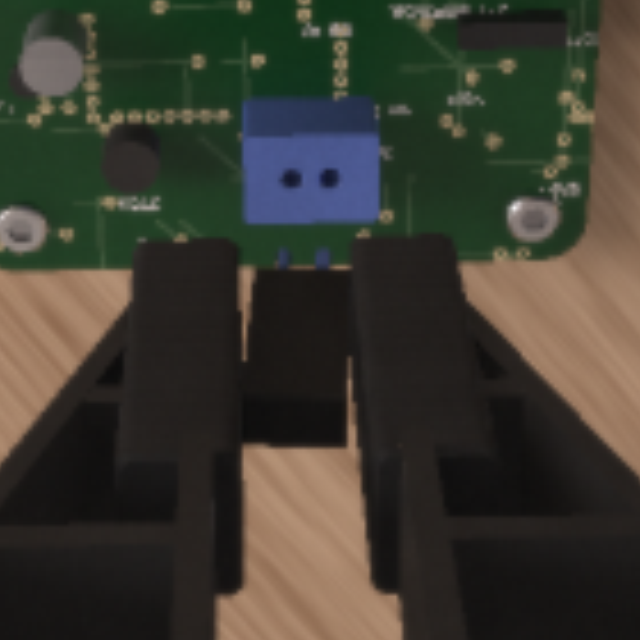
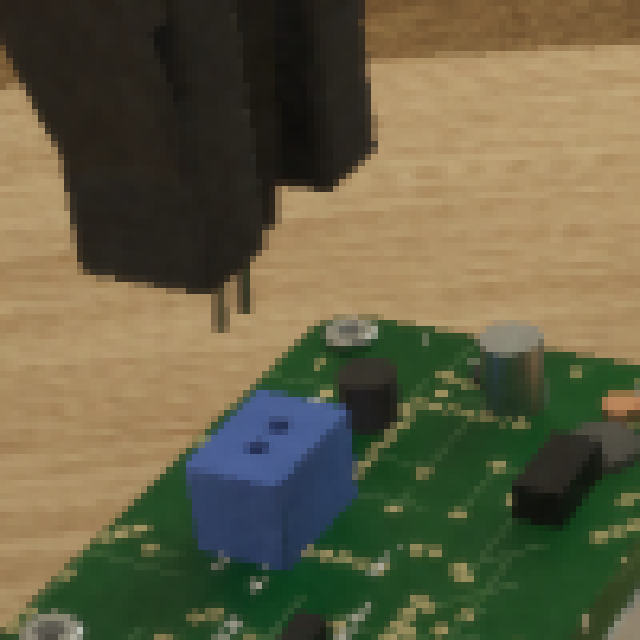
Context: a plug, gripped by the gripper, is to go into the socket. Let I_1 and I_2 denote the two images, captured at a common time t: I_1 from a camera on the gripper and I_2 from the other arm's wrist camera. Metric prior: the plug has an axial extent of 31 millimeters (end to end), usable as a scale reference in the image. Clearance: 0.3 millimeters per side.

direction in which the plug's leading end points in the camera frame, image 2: [0.00, 0.86, 0.51]
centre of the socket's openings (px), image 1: (311, 179)
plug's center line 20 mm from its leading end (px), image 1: (297, 358)
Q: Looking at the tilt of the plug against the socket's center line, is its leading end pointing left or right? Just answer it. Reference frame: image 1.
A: right
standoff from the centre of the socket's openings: 10.1 mm
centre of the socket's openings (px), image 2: (266, 436)
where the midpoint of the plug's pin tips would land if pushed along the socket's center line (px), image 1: (300, 203)
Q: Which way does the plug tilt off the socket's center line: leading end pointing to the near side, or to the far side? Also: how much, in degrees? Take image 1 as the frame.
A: far side, 5°
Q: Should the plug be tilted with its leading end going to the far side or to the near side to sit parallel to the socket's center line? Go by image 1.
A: near side
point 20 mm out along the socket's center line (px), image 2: (235, 221)
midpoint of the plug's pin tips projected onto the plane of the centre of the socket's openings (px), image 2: (248, 424)
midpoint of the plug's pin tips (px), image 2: (232, 320)
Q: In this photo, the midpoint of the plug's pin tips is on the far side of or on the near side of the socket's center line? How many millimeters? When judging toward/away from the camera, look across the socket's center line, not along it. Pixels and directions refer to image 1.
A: far side, 2.4 mm
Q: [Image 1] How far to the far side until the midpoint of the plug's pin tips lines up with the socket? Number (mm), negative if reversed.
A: -2.4
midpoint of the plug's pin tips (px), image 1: (303, 255)
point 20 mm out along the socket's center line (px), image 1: (320, 286)
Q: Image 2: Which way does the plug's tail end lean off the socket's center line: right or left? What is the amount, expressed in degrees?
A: Unclear from this view: probably between 16° left and 14° right. A closer look or another angle would help.
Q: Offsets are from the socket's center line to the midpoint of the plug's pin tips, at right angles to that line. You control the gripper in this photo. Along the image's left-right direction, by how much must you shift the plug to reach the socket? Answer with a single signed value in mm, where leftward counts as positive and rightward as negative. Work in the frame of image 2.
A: -1.4 mm
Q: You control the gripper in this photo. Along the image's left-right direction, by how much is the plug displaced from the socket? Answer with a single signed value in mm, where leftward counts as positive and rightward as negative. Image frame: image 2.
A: +1.4 mm
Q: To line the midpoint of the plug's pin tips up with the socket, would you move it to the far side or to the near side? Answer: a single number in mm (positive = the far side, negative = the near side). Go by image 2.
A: -2.3
